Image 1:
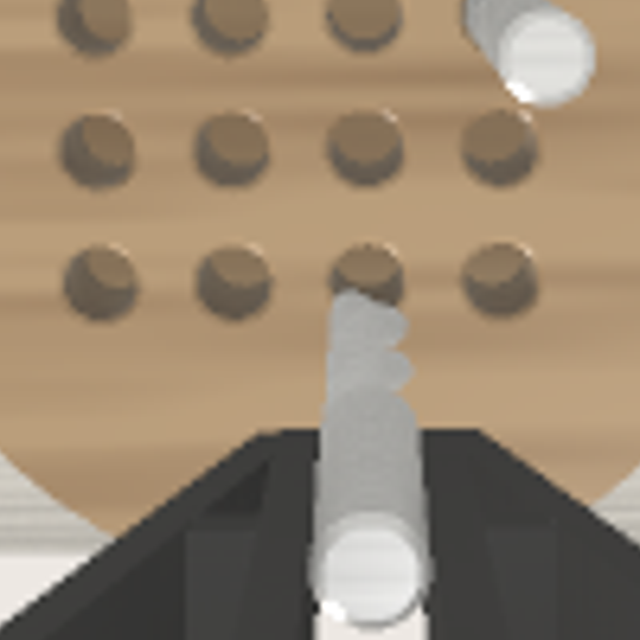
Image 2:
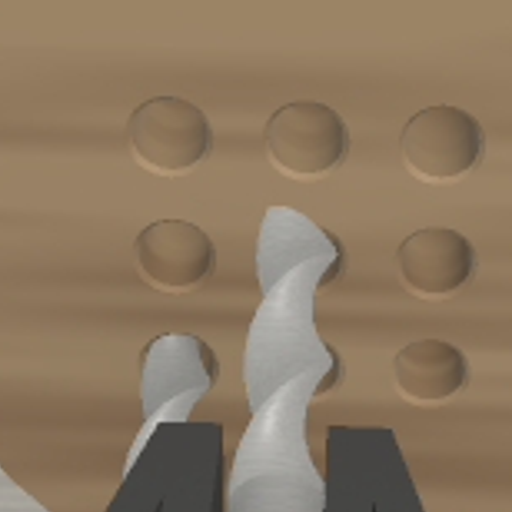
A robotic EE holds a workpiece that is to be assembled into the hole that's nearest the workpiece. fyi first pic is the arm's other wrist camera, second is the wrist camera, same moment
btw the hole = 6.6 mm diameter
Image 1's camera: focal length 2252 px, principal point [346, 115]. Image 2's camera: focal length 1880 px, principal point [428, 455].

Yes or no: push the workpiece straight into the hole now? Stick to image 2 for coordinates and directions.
Yes. It's lined up and straight, so push it straight in.
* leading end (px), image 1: [368, 318]
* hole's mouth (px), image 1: [367, 282]
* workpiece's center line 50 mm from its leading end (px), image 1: [370, 487]
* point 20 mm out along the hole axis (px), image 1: [368, 327]
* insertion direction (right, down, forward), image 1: [0.01, -0.10, 0.99]
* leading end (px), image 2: [298, 231]
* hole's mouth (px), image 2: [306, 141]
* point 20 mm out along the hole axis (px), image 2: [297, 256]
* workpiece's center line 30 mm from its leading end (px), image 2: [281, 448]
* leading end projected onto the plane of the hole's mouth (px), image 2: [305, 141]
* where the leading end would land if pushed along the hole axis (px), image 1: [367, 282]
